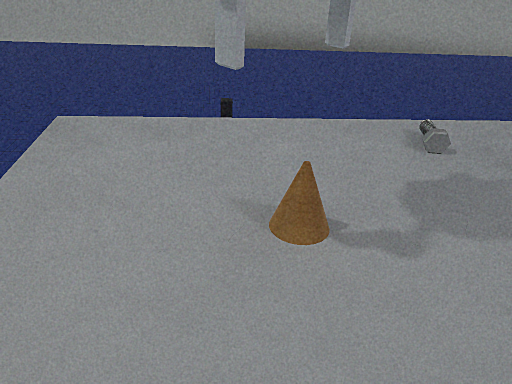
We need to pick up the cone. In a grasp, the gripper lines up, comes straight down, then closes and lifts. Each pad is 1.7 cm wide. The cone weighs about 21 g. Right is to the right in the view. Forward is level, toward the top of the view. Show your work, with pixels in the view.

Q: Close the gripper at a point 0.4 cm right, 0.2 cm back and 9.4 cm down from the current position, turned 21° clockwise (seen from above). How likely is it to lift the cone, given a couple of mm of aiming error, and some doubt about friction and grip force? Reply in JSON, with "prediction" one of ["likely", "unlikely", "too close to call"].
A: Open fingertips: (222, 195) and (339, 173)
Their height above the table: 2.9 cm
Way in: clear.
The fingers overlap it by 0.8 cm from their tips.
They only catch its edge, so the first finger pushes it aside.
Answer: {"prediction": "unlikely"}
